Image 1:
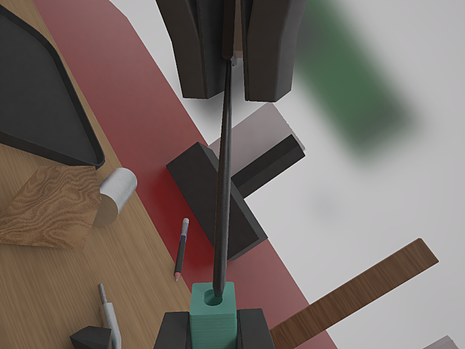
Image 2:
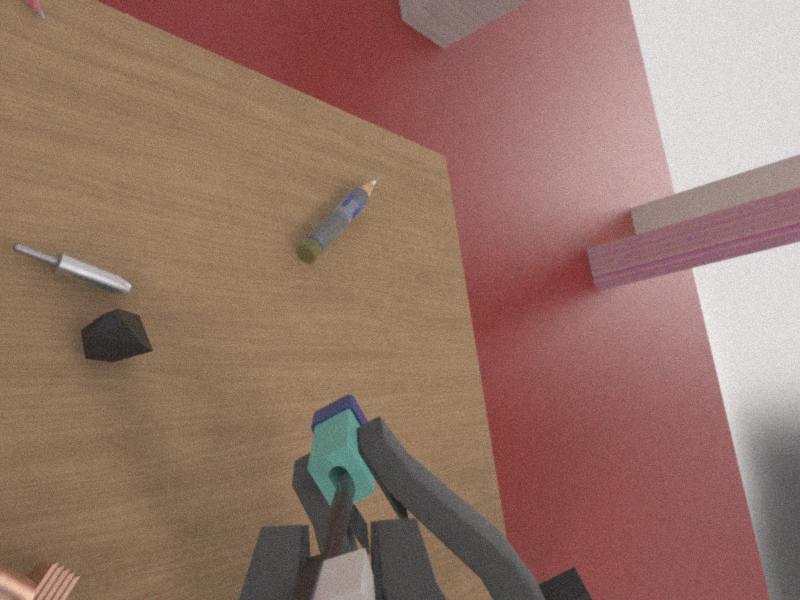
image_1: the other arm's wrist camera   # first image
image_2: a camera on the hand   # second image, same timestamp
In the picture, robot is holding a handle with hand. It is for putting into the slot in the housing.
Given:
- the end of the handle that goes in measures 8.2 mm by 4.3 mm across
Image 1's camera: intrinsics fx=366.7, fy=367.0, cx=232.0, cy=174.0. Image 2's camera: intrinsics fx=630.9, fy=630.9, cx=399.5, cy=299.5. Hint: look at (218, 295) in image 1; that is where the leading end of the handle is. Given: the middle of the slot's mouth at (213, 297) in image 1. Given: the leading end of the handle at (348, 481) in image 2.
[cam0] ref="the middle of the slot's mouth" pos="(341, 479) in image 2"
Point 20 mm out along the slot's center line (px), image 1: (211, 248)
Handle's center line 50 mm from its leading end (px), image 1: (225, 160)
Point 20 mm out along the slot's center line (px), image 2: (339, 508)
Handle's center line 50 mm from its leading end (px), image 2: (336, 526)
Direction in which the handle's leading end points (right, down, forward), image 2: [-0.02, 0.04, 1.00]
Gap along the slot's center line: 1.6 mm
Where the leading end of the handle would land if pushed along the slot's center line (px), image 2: (348, 479)
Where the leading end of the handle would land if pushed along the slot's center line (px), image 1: (218, 298)

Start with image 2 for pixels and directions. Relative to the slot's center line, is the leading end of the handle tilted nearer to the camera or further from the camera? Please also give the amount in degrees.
Further, 13 degrees

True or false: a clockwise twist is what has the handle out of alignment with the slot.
True

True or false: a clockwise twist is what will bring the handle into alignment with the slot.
False

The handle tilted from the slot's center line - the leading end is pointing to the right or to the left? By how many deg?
Right, 3 degrees

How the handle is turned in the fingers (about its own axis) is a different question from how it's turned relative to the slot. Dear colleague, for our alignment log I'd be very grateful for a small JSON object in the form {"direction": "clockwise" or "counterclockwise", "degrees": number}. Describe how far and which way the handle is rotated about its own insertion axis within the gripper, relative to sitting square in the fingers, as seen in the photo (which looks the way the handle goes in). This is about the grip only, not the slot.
{"direction": "counterclockwise", "degrees": 15}

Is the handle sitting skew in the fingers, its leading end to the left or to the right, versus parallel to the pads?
Right

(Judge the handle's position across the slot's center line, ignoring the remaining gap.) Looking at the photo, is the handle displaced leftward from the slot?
No

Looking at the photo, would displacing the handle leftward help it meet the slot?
Yes
